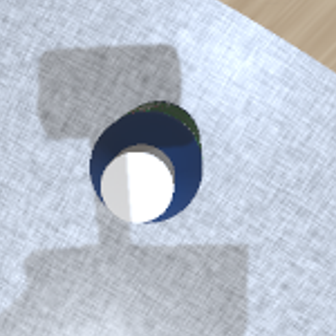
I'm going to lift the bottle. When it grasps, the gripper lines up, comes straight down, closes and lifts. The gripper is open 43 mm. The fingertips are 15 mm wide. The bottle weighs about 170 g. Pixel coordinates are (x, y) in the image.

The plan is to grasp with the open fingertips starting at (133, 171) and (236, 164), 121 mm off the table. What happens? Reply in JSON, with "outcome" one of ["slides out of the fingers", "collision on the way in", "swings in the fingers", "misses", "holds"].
{"outcome": "collision on the way in"}
